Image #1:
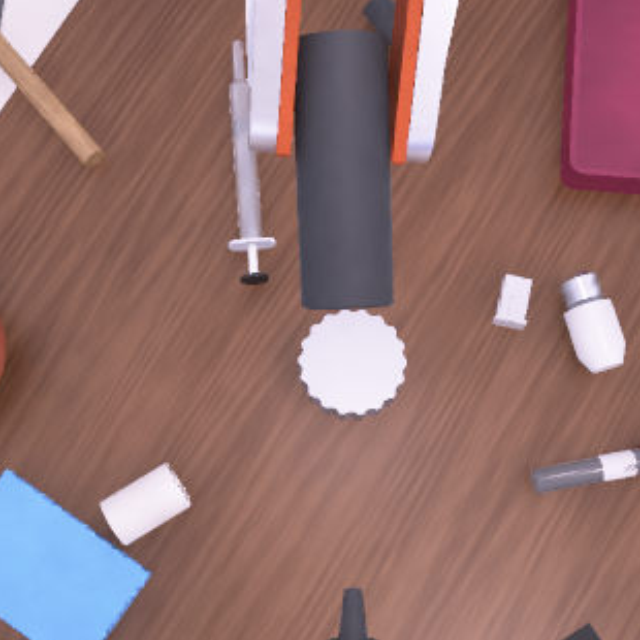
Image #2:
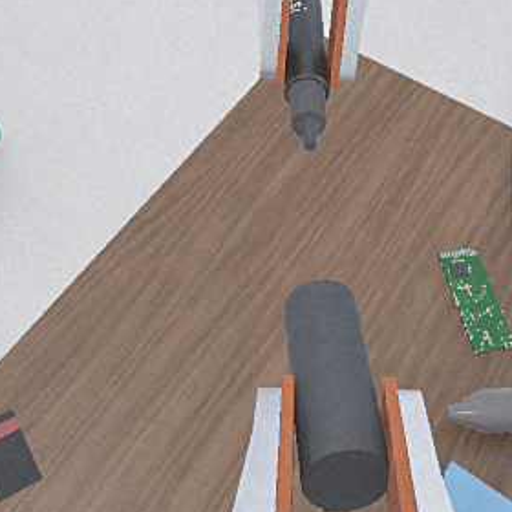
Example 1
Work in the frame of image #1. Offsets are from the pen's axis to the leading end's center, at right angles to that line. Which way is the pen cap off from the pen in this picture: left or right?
left
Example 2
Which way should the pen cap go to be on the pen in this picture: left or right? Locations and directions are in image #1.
right
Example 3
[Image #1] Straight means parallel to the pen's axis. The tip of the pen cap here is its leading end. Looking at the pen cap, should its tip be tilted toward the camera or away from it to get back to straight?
toward
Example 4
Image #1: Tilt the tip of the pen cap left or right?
Left
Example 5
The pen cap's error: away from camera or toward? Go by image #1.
Away from the camera.
